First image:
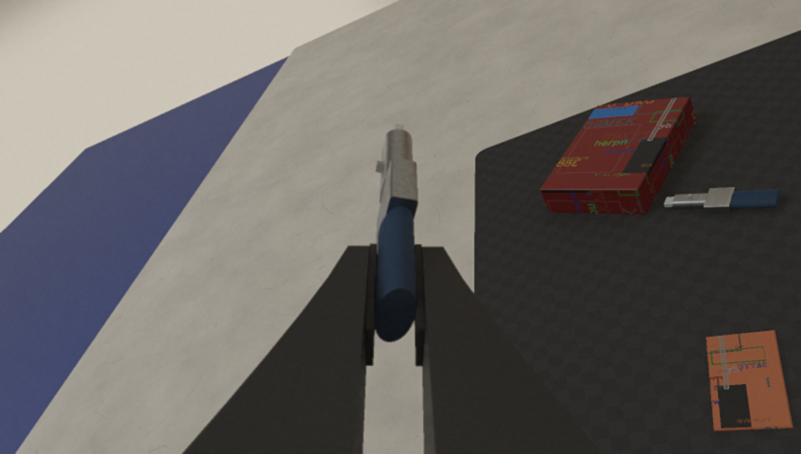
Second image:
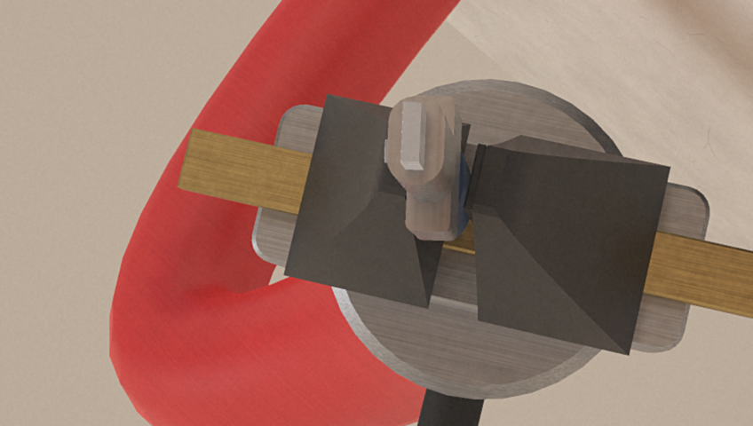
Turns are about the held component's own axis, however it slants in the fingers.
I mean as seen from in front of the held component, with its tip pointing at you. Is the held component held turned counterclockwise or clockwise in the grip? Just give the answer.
counterclockwise

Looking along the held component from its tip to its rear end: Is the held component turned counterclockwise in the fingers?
yes

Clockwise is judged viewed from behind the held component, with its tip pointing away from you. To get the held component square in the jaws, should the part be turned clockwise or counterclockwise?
counterclockwise
